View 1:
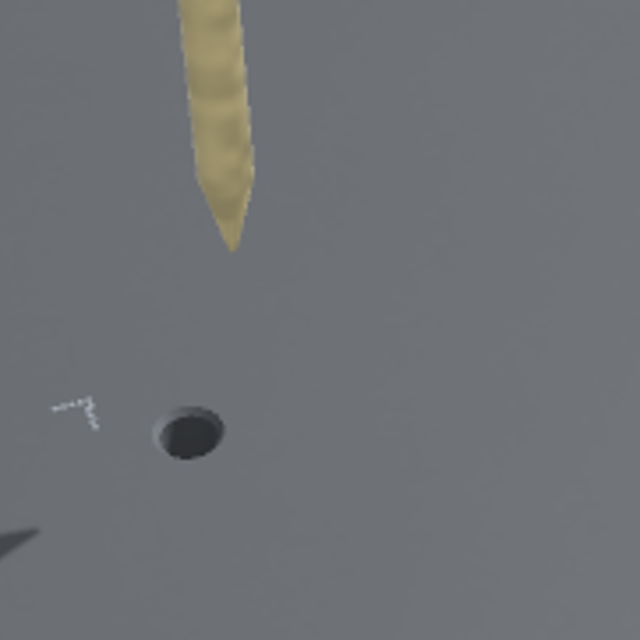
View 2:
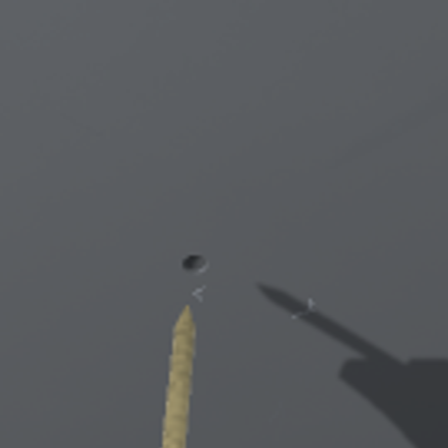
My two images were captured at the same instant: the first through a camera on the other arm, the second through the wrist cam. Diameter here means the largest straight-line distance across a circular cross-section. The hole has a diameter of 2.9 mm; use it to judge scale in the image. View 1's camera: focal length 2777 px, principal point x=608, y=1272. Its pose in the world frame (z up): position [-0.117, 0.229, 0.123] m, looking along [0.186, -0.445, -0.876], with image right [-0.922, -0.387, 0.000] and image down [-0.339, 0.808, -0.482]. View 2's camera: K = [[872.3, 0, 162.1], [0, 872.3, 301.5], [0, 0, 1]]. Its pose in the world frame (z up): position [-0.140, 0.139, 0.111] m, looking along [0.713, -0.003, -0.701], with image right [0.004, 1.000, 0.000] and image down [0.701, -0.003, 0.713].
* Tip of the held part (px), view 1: x=232, y=249
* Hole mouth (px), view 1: x=188, y=432
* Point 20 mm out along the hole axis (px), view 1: x=126, y=81
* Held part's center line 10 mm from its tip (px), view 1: x=212, y=46
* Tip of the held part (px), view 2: x=187, y=306
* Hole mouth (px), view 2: x=195, y=264
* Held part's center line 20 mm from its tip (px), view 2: x=174, y=438
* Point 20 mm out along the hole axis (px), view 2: x=199, y=377
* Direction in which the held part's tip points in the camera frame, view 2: [0.09, -0.72, 0.69]
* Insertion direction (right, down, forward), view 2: [0.00, -0.71, 0.70]
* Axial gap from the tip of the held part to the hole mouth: 11.1 mm
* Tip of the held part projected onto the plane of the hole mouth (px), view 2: x=185, y=246
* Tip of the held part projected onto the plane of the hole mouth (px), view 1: x=259, y=431
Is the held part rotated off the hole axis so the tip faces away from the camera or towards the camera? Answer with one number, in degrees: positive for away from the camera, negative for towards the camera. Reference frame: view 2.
0
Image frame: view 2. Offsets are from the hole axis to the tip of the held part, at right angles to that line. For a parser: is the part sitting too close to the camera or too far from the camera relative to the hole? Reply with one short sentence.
It is too close to the camera.
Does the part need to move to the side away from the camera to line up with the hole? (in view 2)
Yes
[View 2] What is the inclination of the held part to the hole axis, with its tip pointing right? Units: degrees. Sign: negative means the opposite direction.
5
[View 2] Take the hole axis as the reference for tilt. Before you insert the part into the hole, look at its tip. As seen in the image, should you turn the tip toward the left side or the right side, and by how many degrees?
The left side, 5 degrees
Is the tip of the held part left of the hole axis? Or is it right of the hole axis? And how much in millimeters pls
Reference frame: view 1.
Right, 3.4 mm
